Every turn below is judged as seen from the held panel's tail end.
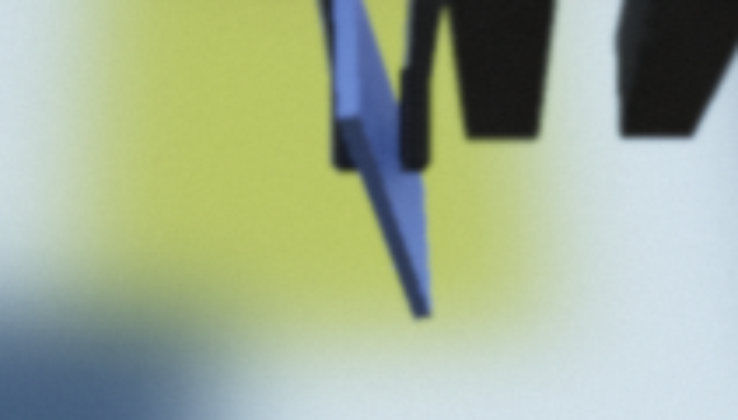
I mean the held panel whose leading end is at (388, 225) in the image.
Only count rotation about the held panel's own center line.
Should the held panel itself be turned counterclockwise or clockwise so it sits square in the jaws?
Counterclockwise
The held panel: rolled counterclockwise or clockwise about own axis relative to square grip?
Clockwise
